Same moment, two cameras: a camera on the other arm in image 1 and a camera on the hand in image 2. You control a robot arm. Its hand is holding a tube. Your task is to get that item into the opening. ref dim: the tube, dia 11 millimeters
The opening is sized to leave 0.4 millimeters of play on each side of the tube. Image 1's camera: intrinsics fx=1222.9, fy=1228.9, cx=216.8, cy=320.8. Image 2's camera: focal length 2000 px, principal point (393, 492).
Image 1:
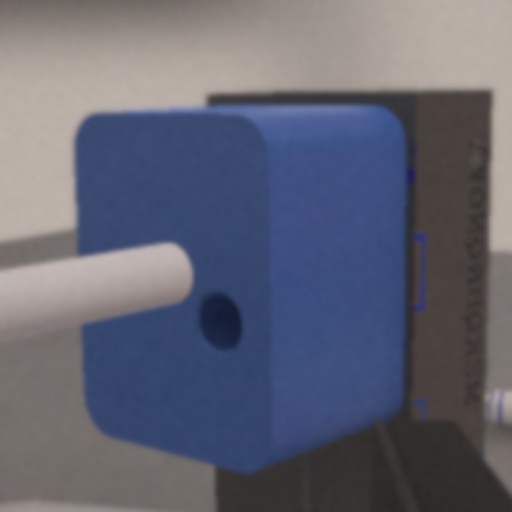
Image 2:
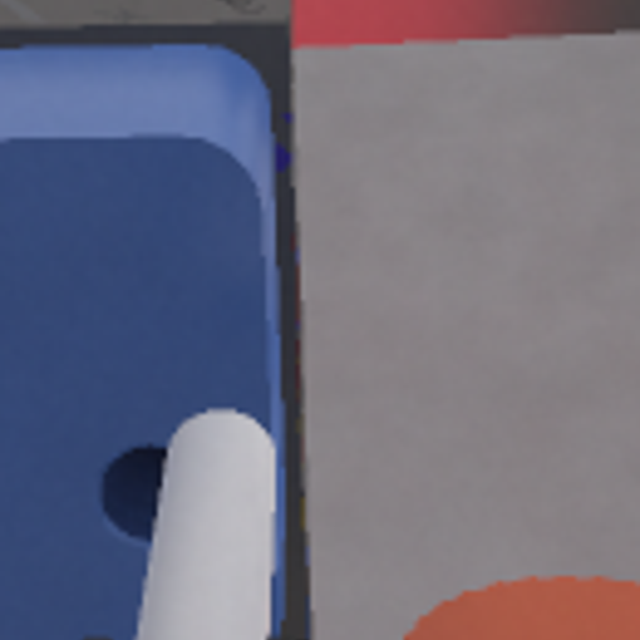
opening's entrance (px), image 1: (218, 322)
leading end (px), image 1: (170, 273)
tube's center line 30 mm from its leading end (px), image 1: (41, 298)
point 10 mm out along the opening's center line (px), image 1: (184, 331)
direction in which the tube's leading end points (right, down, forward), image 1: [0.67, -0.16, 0.72]
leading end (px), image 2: (221, 461)
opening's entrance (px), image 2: (151, 496)
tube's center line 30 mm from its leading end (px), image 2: (207, 598)
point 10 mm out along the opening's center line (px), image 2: (145, 534)
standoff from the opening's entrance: 23.0 mm
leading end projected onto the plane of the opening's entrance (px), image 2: (230, 378)
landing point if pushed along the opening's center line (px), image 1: (253, 257)
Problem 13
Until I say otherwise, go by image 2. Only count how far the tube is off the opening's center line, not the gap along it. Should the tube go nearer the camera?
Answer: No
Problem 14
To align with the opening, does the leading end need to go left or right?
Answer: left
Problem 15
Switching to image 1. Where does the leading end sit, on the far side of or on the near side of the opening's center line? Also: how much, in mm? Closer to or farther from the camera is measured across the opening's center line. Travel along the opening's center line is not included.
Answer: near side, 12.9 mm
